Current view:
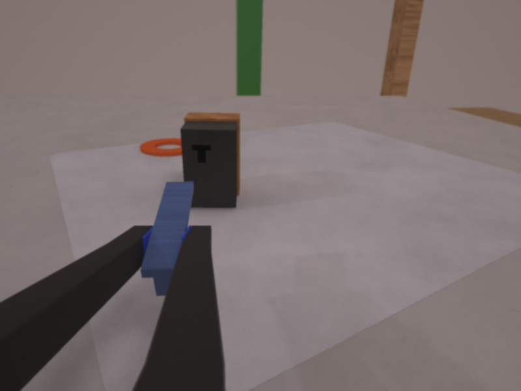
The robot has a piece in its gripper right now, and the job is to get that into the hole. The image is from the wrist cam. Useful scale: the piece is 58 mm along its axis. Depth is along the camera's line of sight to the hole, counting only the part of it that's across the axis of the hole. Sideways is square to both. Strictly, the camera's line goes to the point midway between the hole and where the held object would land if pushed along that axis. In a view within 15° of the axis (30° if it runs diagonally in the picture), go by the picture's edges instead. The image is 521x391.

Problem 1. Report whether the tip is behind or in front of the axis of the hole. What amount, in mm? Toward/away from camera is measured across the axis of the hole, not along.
4 mm in front

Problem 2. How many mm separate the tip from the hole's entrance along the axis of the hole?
78 mm

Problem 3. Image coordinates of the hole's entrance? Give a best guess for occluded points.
(201, 154)

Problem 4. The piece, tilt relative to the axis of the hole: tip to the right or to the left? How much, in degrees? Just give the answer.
6 degrees left

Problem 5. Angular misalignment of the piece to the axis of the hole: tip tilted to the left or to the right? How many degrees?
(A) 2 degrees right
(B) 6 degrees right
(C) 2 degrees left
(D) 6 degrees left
D

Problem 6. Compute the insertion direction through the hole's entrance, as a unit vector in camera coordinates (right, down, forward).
[-0.03, -0.40, 0.92]

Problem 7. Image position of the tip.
(181, 193)

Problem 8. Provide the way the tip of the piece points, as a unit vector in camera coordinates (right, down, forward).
[-0.08, -0.53, 0.85]

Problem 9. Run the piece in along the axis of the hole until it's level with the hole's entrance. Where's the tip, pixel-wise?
(200, 147)

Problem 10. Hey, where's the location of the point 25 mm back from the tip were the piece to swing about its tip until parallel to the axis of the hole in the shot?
(170, 216)

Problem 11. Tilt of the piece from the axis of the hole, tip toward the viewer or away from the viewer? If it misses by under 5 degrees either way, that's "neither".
Toward

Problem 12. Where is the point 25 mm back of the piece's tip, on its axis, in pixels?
(174, 224)
